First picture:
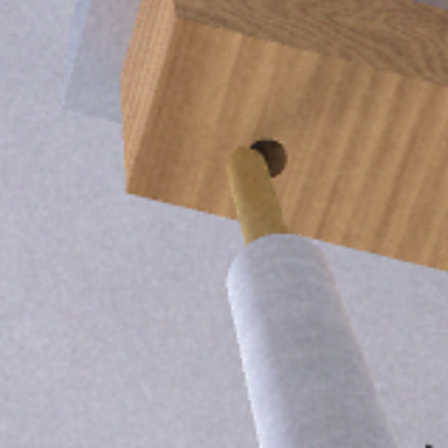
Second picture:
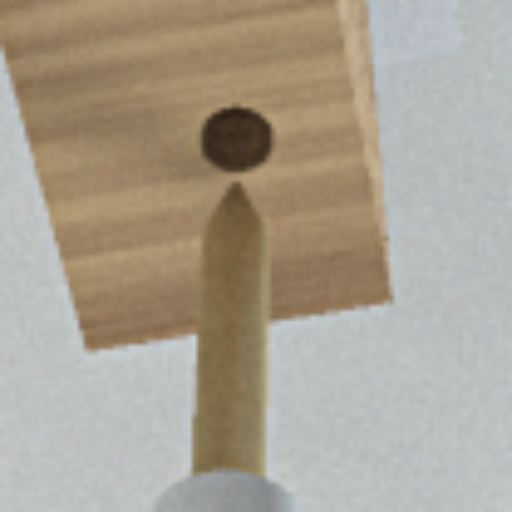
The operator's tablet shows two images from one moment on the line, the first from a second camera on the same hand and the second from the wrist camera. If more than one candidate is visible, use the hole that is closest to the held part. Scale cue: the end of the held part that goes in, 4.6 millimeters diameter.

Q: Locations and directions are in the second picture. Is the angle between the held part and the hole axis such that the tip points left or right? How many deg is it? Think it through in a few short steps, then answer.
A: Tip at (236, 185)
30 mm back along its center line: (229, 443)
If it were straight, that would be at (238, 439)
The difference has a component of 9.0 px left
At about 16.26 px/mm, that's 9.0 / 16.26 = 0.6 mm
Its tail end leans asin(0.6 / 30) = 1° that way, so its tip points right
So: 1° right
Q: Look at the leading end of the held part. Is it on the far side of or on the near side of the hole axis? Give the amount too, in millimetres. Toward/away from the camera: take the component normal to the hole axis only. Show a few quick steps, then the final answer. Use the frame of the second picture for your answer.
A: The second picture: tip at (236, 185), hole at (236, 140)
The first picture: tip at (240, 147), hole at (266, 159)
Let g be the gap along the axis, d the offset away from the second picture's camera, and s the offset to the right in the second picture
s ≈ 0.0 mm
In the second picture it looks 3.1 mm out along the axis: 0.5 g + 0.87 d = 3.1
In the first picture it looks -2.2 mm out along the axis: 0.37 g - 0.65 d + 0.66 s = -2.2
Solving: g = 0.2 mm, d = 3.5 mm
So: 3.5 mm to the far side
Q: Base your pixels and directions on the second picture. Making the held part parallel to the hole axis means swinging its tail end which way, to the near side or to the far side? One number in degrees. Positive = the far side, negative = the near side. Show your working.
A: If it were straight, the held part would be seen about 31° from end-on
It's seen about 31° from end-on
Its tail end leans 31 - 31 = 0°
So: 0
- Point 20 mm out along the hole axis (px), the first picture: (286, 224)
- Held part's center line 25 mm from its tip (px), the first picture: (263, 225)
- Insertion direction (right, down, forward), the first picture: [0.00, -0.35, 0.94]
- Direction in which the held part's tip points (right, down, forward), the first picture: [0.00, -0.33, 0.94]
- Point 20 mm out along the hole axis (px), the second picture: (237, 299)
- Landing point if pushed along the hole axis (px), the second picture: (236, 184)
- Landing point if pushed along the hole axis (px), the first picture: (240, 147)
